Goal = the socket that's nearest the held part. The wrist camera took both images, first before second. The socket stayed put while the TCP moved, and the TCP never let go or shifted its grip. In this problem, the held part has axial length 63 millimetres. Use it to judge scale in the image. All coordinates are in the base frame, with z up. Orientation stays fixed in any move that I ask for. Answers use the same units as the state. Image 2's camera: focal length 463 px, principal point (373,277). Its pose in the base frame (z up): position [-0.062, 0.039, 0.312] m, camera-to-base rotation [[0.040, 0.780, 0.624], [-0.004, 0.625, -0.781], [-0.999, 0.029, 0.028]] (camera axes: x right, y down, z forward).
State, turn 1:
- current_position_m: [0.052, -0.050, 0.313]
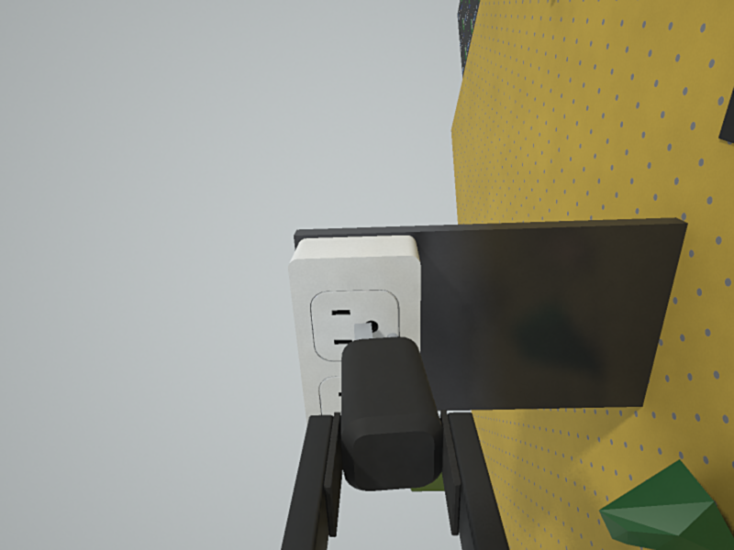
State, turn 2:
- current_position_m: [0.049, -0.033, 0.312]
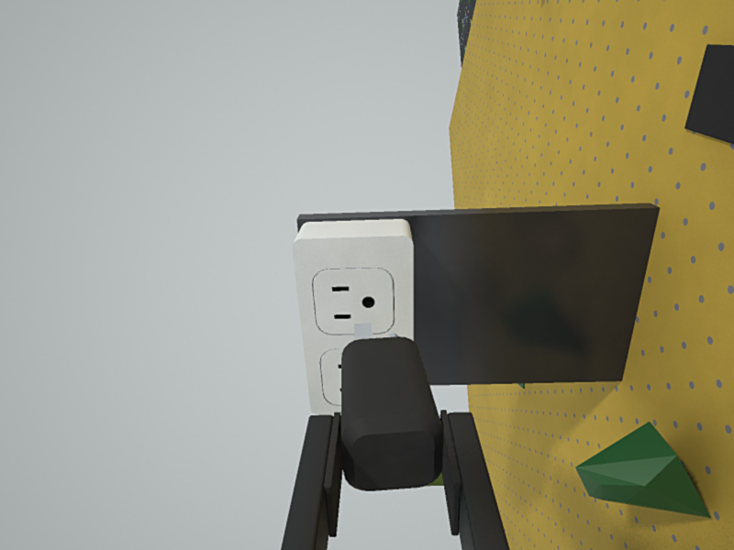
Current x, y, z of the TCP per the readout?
[0.049, -0.033, 0.312]
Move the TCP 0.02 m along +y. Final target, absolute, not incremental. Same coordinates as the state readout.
[0.049, -0.013, 0.312]
